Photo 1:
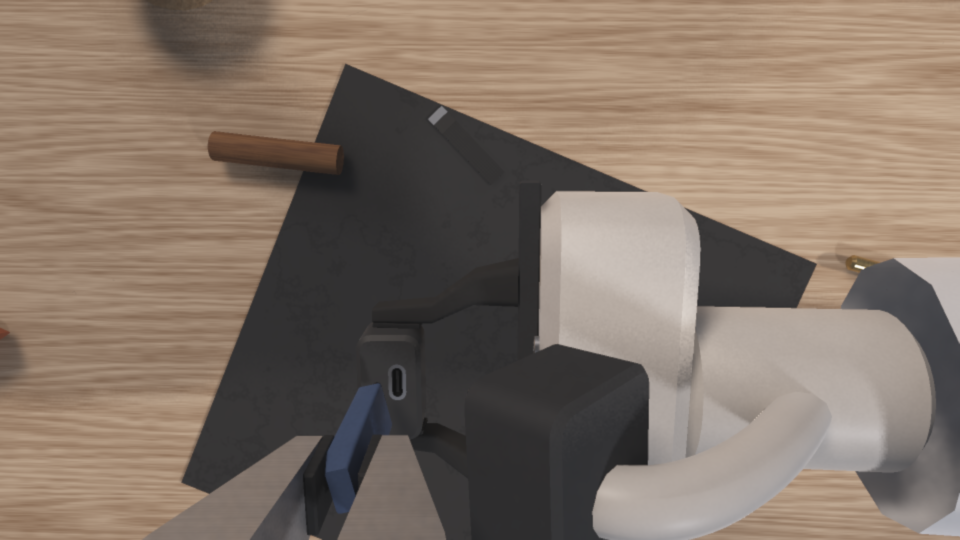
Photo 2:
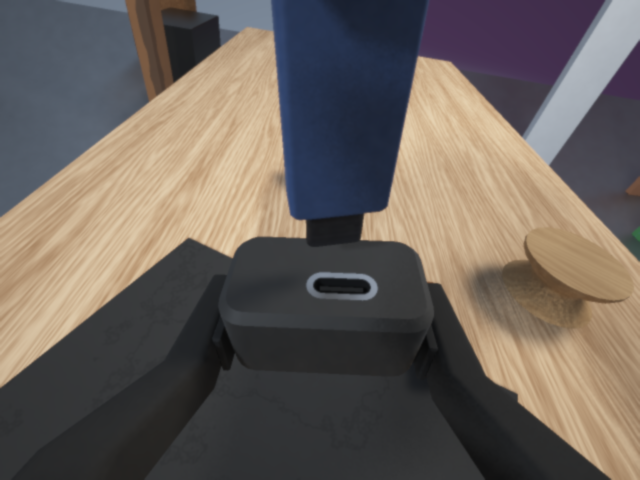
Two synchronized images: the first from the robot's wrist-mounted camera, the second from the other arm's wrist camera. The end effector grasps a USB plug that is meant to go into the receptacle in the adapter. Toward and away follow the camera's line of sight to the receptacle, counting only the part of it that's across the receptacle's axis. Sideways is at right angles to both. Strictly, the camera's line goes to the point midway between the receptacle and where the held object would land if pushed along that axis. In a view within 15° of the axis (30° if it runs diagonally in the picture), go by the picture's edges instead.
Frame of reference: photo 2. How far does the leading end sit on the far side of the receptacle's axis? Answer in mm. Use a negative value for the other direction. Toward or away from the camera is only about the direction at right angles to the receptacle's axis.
4.0

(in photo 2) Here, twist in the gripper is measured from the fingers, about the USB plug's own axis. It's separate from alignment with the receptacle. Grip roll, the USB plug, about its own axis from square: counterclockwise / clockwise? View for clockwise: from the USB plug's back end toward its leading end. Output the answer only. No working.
counterclockwise

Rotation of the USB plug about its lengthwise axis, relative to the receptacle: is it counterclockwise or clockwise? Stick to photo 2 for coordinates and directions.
counterclockwise

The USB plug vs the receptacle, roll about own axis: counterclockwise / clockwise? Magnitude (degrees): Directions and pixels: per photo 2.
counterclockwise, 12.7 deg

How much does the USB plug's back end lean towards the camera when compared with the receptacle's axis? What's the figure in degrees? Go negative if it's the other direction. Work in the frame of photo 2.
0.0

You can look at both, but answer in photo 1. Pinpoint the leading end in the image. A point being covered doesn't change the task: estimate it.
x=379, y=395

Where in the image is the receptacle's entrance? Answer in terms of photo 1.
x=397, y=382

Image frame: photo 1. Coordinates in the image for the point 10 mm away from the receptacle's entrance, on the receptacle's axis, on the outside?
x=392, y=396

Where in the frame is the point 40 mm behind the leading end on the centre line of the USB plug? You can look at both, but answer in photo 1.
x=348, y=474

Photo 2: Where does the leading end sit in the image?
x=333, y=240

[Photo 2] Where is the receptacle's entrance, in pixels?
x=341, y=286

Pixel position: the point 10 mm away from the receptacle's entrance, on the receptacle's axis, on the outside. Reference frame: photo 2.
x=346, y=238

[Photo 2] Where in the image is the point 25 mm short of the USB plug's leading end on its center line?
x=344, y=47

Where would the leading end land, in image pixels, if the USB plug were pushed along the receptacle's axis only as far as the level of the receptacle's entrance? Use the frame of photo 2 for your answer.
x=332, y=265

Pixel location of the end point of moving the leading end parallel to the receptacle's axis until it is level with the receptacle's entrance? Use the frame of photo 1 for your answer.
x=383, y=387
